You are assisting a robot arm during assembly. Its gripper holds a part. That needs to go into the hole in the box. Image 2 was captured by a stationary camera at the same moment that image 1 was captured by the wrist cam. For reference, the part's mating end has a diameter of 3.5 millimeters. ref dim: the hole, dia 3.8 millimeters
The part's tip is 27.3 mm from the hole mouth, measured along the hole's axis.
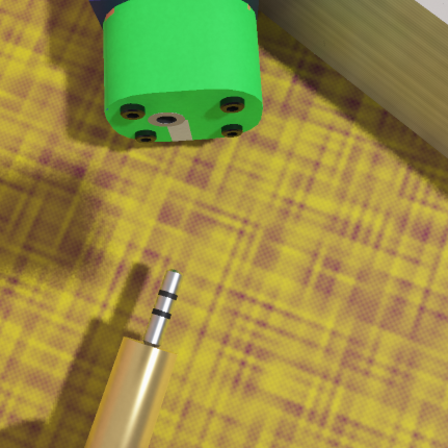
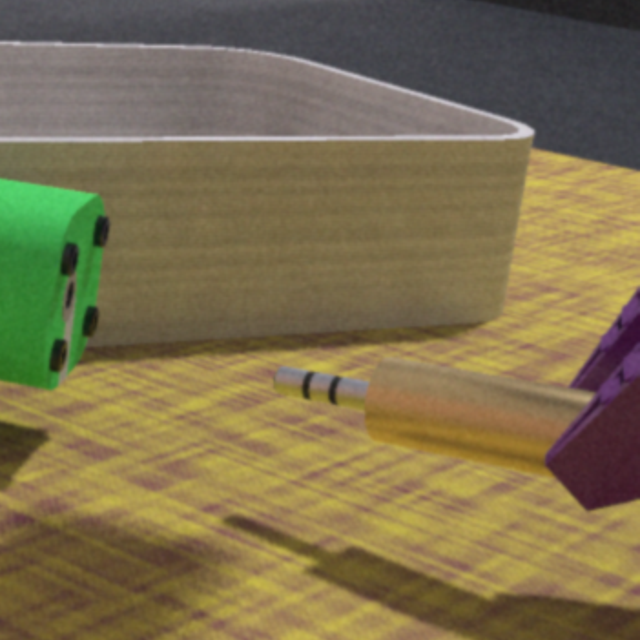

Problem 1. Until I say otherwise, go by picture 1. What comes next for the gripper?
Swing the part's rear end 21° right and 4° away from the camera, pivoting on its tip. Move the part 1 mm left and 6 mm towards the camera. Then push it straight in.
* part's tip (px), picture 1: (176, 270)
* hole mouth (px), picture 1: (166, 119)
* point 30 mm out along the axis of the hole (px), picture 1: (173, 284)
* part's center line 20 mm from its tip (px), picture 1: (139, 379)
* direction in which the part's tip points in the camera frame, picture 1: [0.30, -0.92, 0.25]
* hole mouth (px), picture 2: (69, 295)
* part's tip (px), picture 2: (277, 379)
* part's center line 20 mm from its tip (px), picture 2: (431, 408)
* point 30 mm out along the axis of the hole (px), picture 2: (306, 338)
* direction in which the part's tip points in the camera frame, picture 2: [-0.77, -0.11, 0.63]
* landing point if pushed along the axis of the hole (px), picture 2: (64, 339)
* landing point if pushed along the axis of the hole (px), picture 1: (170, 130)
